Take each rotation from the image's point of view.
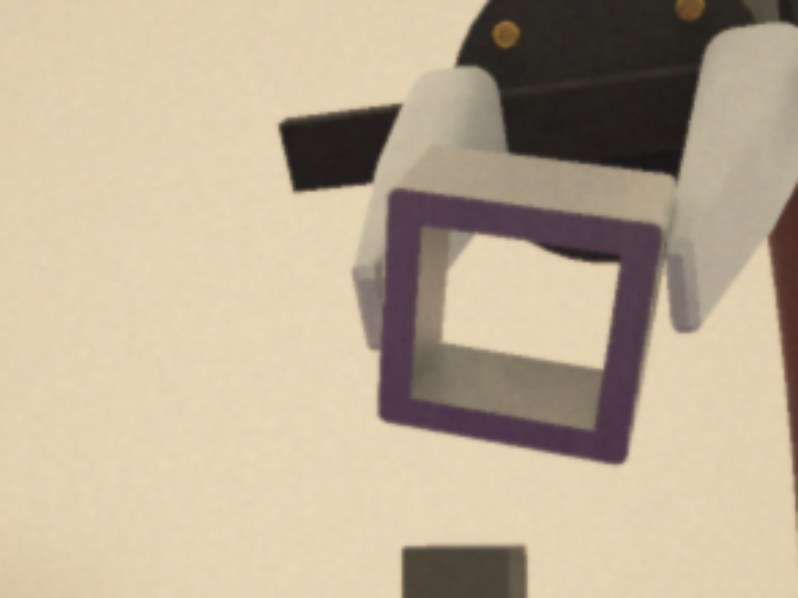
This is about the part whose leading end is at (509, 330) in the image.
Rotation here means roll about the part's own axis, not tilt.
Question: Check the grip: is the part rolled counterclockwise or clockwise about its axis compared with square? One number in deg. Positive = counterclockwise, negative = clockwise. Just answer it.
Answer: -14

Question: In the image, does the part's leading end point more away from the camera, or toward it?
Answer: toward

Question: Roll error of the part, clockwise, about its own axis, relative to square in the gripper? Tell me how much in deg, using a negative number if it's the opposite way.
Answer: 14
